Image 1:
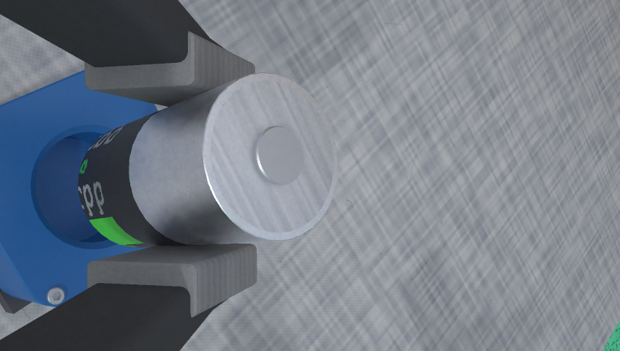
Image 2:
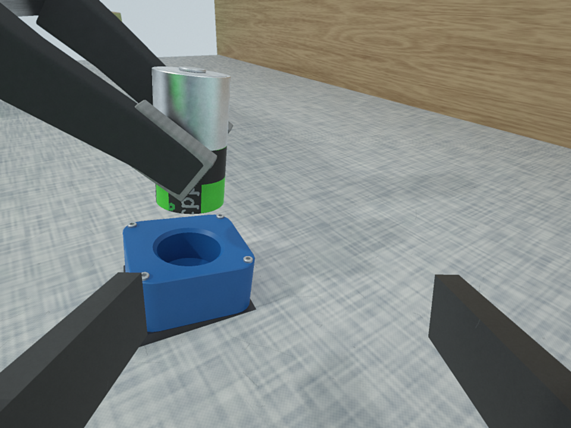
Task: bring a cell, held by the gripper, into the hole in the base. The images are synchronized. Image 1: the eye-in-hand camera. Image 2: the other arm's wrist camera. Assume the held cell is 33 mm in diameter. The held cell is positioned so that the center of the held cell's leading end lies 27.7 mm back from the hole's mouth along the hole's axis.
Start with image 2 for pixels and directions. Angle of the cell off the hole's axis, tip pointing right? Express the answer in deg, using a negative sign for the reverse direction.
0

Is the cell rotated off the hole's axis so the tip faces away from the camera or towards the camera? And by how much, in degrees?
Towards, 3 degrees

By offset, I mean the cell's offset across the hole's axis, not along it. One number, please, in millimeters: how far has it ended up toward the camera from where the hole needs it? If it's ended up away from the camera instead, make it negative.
+1.3 mm

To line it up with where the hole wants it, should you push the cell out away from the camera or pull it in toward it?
Push out
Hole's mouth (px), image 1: (95, 186)
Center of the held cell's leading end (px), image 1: (138, 186)
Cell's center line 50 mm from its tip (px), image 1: (245, 162)
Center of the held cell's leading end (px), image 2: (190, 200)
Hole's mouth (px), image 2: (189, 245)
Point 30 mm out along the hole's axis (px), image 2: (190, 195)
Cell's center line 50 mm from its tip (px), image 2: (192, 97)
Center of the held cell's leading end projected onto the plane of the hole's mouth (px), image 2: (189, 246)
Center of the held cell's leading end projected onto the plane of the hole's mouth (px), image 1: (96, 190)
